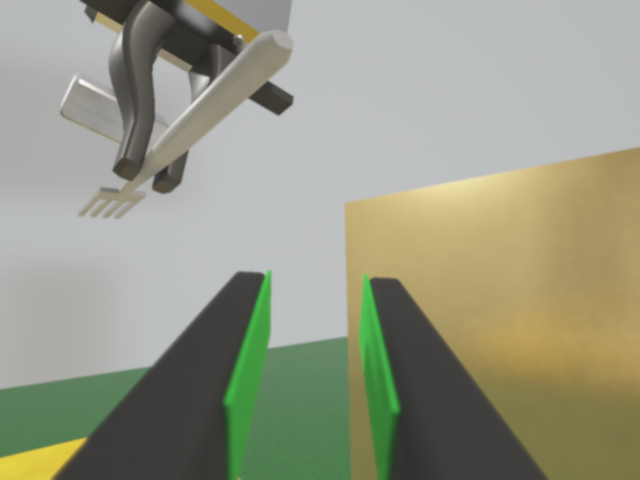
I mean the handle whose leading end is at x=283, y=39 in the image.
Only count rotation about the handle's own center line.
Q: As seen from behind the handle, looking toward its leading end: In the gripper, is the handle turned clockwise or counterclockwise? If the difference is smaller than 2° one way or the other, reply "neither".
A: clockwise
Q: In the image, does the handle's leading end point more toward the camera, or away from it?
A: toward
